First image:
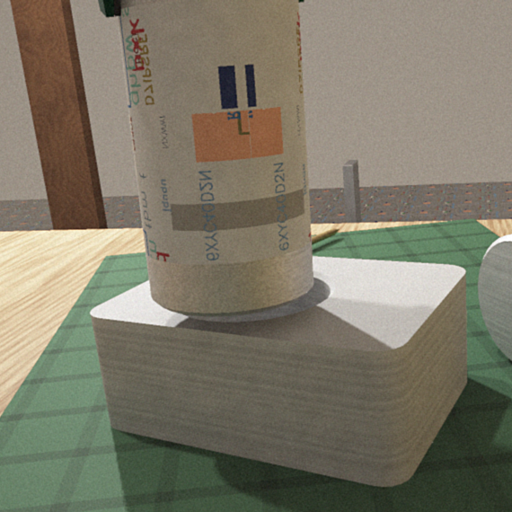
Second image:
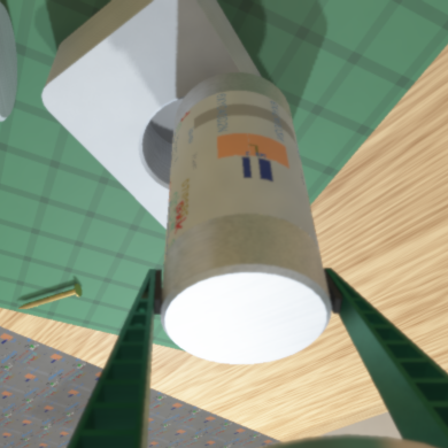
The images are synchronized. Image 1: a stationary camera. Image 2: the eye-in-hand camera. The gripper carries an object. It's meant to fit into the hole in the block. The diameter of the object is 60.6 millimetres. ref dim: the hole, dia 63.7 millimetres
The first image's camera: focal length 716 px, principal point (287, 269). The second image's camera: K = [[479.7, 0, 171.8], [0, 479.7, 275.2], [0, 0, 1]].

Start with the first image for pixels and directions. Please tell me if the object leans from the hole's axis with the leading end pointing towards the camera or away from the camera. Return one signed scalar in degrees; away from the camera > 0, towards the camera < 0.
-1

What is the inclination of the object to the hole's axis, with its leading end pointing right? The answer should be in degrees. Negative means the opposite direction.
-2

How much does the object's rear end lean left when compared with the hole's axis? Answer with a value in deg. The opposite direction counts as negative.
-2

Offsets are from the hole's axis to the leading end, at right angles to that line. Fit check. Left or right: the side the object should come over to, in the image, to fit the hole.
Right

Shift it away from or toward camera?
Away

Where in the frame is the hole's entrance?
(253, 291)

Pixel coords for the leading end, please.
(233, 290)

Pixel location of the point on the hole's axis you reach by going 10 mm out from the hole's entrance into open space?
(251, 268)

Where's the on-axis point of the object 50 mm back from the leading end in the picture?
(221, 156)

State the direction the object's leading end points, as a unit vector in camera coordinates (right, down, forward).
[0.06, 0.96, 0.27]

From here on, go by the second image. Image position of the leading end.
(231, 126)

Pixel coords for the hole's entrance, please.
(197, 149)

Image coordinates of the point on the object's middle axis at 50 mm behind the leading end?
(235, 187)

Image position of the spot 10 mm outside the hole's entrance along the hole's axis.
(197, 160)

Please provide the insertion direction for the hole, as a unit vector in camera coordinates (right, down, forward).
[0.01, -0.76, 0.65]

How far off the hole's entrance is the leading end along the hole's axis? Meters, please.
0.0100 m

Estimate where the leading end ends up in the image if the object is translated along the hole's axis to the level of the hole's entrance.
(230, 115)

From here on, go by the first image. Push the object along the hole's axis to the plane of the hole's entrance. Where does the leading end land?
(236, 315)
